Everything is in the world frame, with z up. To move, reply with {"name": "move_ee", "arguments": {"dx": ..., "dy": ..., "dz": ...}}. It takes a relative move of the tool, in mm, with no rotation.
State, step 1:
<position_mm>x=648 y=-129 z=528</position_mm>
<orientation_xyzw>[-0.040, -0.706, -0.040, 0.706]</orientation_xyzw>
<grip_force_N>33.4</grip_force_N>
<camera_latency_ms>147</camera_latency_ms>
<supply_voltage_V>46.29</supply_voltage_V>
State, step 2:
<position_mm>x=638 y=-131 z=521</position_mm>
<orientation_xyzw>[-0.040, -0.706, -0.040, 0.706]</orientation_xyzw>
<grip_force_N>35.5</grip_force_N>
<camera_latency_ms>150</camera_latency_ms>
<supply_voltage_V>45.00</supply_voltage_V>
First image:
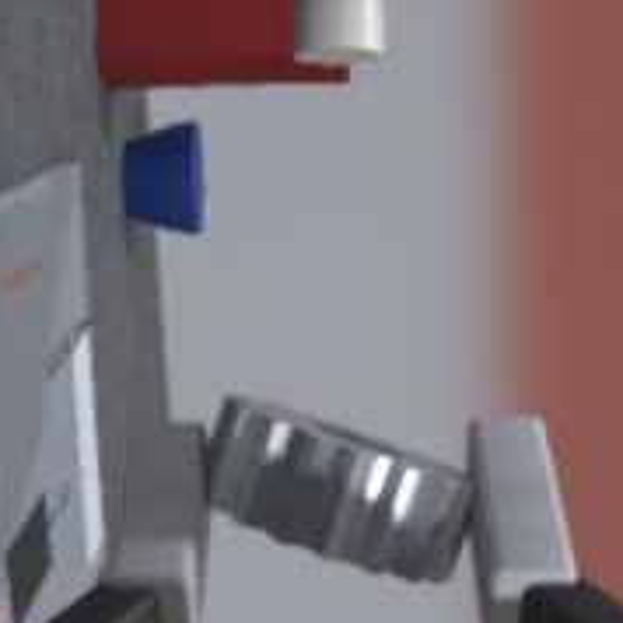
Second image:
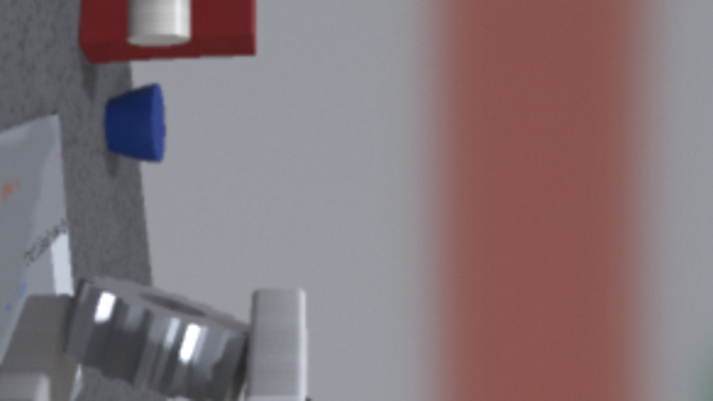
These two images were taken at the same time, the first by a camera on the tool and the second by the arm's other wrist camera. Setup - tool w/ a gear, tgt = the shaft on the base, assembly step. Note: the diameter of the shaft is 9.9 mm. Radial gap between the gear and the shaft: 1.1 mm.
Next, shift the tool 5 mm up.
{"name": "move_ee", "arguments": {"dx": 0, "dy": 0, "dz": 5}}
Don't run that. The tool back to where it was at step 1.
{"name": "move_ee", "arguments": {"dx": 10, "dy": 2, "dz": 7}}
